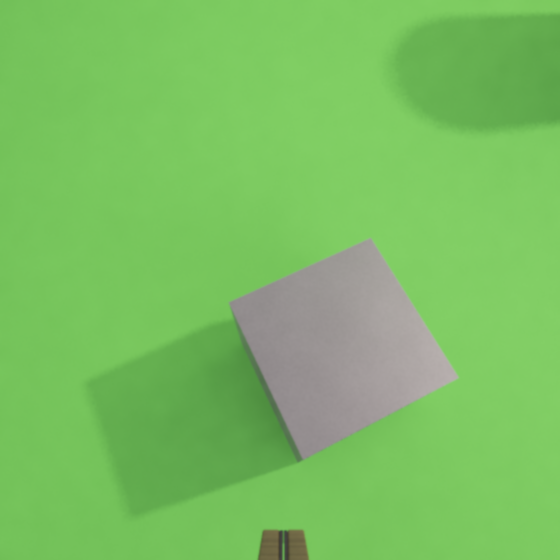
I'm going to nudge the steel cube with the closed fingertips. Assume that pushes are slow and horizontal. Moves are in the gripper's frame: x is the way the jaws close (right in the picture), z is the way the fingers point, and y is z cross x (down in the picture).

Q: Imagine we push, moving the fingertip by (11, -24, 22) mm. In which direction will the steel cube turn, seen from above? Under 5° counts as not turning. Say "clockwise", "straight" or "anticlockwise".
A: straight

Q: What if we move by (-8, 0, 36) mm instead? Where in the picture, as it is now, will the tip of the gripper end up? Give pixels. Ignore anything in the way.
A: (259, 449)
